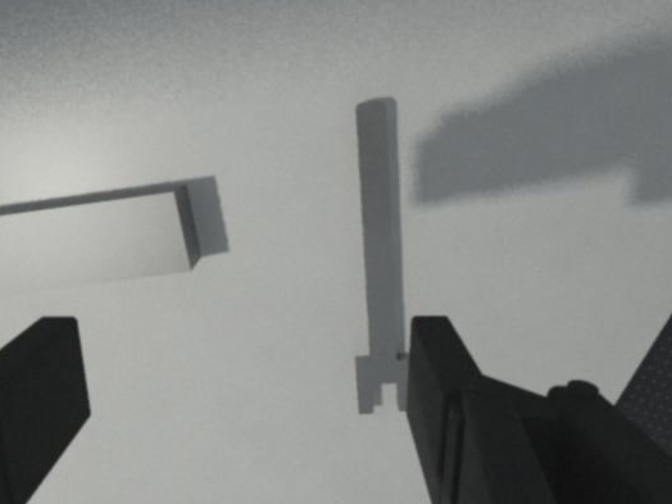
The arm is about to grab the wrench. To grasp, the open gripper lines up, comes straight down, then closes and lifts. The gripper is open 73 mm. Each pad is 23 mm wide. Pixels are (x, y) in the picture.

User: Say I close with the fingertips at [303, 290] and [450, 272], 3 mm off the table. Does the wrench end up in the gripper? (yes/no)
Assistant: yes
